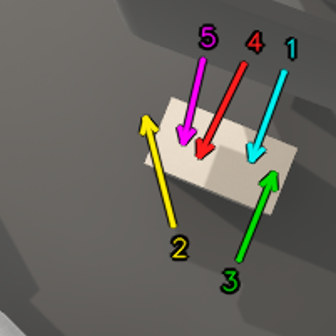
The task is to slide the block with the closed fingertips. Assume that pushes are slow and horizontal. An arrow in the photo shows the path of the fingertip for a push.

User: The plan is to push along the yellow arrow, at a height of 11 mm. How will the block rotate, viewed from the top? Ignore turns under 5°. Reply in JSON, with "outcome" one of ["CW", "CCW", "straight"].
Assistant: {"outcome": "CW"}
